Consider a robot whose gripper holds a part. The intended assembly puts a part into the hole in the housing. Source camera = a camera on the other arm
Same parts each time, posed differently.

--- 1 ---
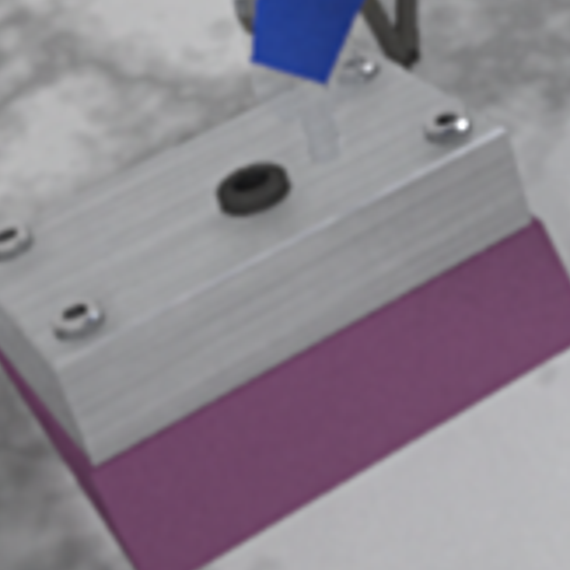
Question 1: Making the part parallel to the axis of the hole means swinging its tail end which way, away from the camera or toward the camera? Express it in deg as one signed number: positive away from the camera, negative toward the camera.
7
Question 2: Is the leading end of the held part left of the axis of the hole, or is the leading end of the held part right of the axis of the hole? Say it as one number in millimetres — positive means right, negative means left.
10
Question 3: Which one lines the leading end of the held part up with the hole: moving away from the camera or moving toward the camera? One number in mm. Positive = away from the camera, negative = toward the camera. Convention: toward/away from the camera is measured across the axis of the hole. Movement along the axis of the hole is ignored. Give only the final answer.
5
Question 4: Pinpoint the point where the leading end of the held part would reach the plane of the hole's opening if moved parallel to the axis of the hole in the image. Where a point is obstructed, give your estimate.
(332, 173)

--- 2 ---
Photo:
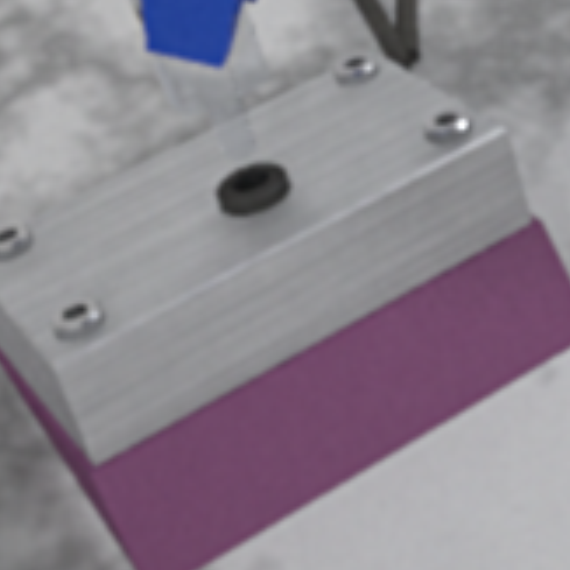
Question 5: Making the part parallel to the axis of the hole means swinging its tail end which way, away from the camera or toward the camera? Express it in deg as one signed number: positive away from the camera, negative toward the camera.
0
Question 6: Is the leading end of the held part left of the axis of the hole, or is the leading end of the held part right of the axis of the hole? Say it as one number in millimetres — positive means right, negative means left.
0
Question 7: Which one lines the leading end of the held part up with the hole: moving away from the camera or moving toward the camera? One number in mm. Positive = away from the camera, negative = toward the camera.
0
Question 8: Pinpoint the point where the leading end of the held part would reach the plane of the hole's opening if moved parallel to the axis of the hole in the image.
(250, 180)

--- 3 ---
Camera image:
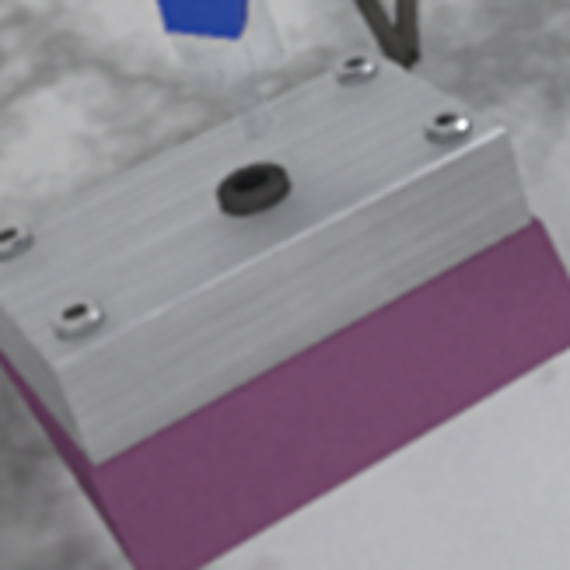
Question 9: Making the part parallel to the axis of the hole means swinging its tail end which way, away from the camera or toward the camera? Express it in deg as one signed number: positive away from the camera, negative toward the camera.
-5
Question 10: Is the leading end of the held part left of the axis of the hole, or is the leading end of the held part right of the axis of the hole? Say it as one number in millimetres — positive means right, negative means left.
3
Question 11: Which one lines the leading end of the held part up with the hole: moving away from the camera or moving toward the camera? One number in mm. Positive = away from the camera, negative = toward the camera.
-7
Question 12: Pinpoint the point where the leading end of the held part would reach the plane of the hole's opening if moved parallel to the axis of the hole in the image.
(264, 149)

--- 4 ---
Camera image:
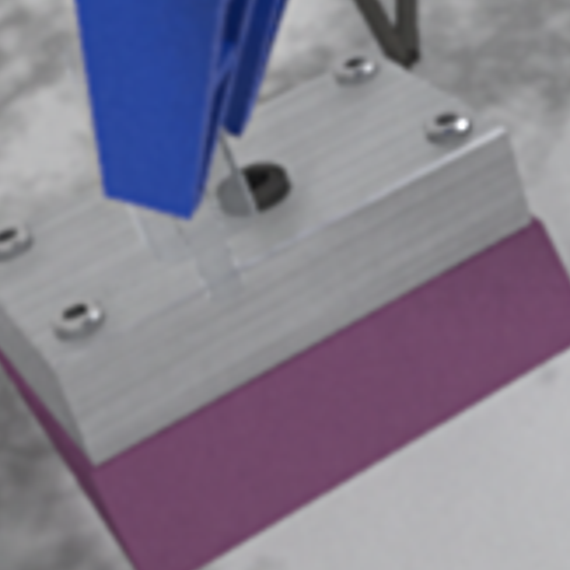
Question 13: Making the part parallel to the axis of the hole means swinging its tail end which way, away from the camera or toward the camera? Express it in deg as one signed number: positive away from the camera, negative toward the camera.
5
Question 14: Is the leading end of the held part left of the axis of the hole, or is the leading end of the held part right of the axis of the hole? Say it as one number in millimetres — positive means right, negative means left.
-7
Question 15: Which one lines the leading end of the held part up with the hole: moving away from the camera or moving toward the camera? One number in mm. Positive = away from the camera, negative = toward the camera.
31
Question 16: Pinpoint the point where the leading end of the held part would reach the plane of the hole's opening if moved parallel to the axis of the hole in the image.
(238, 322)

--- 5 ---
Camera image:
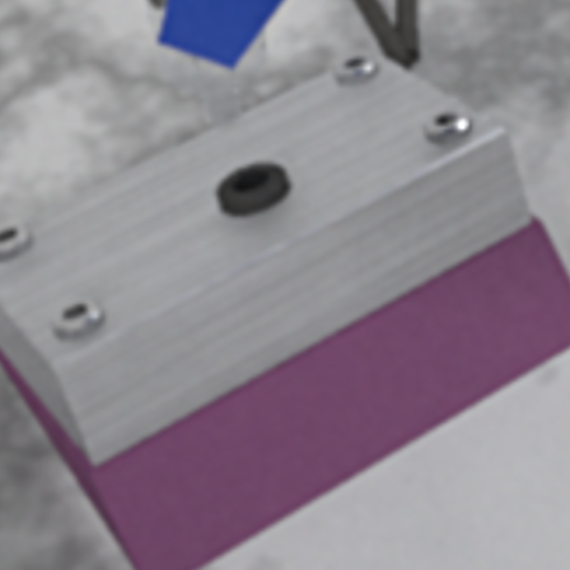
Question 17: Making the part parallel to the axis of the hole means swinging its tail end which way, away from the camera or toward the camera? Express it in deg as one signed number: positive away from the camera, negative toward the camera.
16
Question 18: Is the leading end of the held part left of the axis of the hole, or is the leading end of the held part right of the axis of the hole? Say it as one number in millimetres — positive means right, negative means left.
-1
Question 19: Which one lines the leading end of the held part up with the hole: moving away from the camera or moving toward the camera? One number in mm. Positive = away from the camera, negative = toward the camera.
1
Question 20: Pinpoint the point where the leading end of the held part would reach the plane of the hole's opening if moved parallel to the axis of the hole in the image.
(247, 185)

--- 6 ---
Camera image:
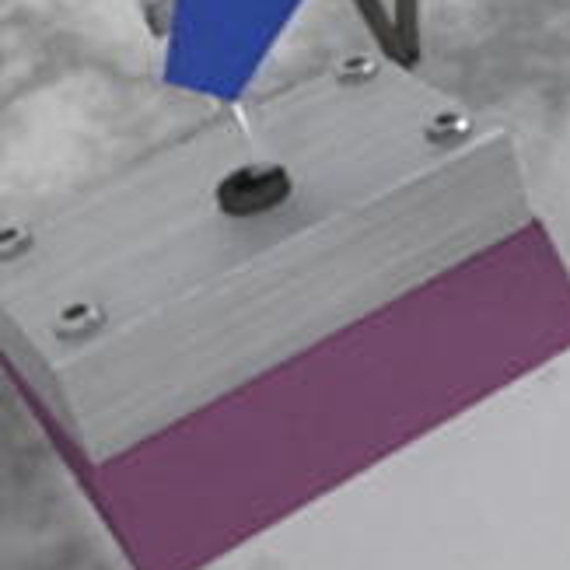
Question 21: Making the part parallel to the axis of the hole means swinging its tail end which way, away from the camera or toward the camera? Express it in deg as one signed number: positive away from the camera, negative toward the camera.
-28
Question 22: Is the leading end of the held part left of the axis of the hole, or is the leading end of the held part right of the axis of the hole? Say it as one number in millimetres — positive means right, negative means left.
3
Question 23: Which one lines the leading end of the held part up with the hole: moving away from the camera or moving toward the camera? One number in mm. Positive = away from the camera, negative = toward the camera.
1
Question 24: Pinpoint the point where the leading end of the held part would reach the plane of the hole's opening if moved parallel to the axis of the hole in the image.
(271, 178)

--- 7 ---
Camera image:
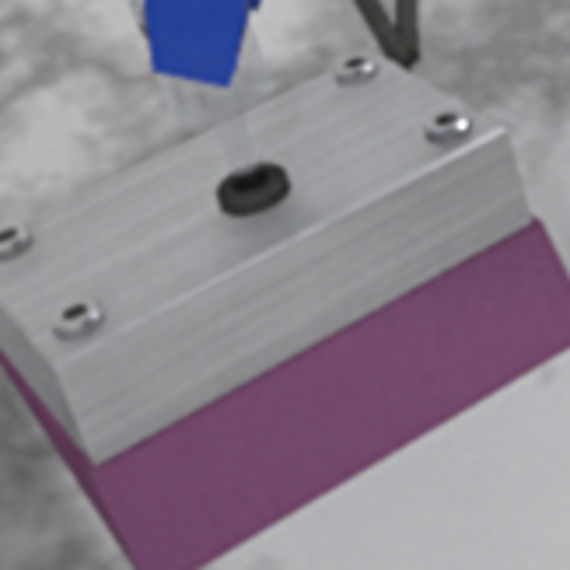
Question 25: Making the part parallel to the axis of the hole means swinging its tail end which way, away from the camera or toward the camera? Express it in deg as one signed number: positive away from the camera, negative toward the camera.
0
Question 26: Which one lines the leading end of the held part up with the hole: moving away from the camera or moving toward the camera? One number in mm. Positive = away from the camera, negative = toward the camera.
0
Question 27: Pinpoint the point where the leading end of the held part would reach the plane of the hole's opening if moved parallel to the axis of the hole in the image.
(250, 181)

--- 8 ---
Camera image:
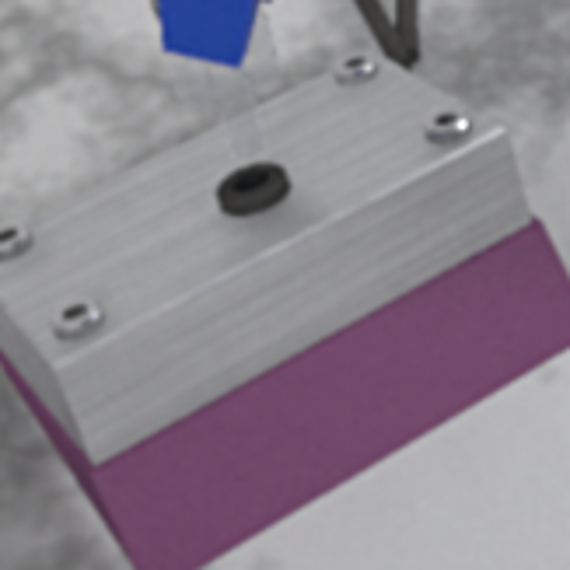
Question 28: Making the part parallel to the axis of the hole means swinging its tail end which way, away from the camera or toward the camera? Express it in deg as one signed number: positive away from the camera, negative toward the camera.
3
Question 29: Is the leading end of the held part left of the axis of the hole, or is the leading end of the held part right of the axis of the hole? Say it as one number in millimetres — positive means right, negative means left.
1
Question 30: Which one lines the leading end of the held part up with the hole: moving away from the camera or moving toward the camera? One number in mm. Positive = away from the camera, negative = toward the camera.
0
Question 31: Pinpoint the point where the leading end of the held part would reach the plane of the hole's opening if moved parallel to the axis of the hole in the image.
(258, 179)
